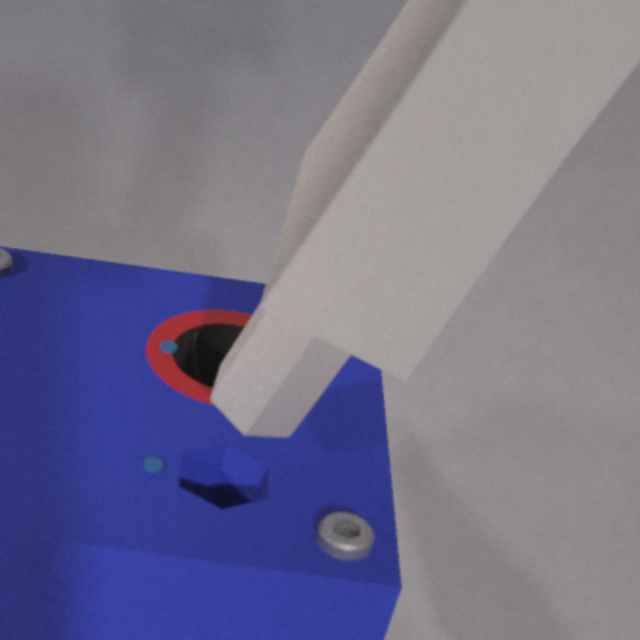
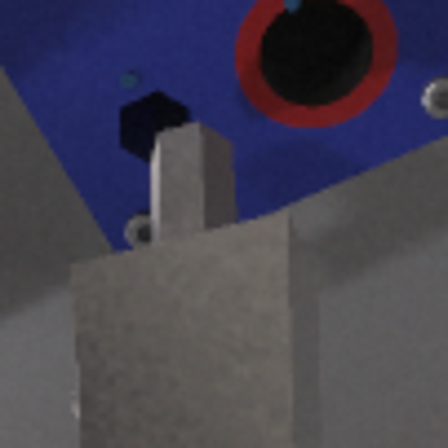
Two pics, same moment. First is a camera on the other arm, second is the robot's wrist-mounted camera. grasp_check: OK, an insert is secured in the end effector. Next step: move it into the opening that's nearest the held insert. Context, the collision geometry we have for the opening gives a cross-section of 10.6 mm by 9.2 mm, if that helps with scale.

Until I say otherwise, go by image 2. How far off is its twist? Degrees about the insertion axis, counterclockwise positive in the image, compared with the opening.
-7

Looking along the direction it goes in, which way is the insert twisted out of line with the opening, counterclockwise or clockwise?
It's twisted 7° clockwise out of line.

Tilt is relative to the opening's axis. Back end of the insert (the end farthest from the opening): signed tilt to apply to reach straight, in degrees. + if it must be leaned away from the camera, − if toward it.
-19°

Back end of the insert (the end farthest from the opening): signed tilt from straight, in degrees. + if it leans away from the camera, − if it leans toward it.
19°

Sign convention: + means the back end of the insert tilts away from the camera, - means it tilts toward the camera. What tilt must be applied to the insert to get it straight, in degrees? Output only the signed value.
-19

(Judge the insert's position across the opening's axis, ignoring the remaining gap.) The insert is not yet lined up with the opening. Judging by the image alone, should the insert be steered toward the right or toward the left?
Toward the left
